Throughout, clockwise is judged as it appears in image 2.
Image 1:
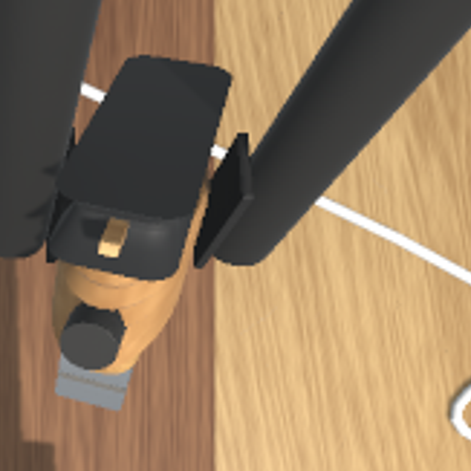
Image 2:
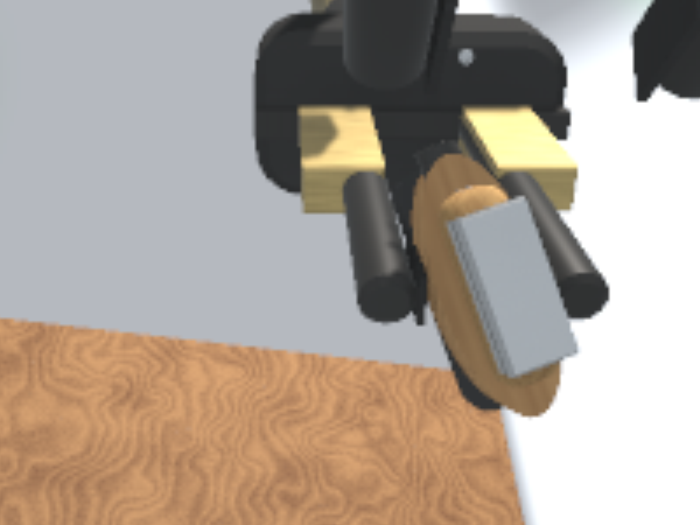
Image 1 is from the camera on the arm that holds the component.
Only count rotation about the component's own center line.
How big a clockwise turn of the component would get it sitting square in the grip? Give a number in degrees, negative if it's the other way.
19
